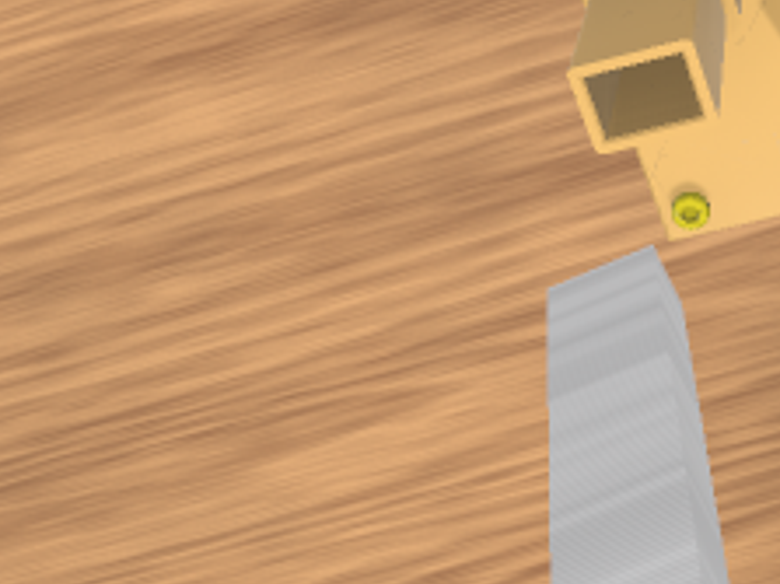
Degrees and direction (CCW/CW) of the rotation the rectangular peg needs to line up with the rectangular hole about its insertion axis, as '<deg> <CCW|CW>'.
5 CW
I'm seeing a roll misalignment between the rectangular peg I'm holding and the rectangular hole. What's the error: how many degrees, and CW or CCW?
5° CCW
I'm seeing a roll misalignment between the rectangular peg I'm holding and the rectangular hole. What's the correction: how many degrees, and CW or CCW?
5° CW
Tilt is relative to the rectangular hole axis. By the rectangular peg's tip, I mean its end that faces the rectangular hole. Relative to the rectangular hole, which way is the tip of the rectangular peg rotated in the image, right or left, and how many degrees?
Left, 8 degrees
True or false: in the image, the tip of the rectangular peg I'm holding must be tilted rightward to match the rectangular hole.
True
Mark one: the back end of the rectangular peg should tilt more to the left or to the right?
left
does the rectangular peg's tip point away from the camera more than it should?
yes
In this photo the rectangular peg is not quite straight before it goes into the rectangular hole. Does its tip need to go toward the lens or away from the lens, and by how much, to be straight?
Toward the lens, 4°
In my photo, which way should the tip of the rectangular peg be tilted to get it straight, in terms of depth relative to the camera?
Toward the camera
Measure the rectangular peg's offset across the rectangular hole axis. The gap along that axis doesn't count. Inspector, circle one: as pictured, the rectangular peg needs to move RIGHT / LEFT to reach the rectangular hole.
Left
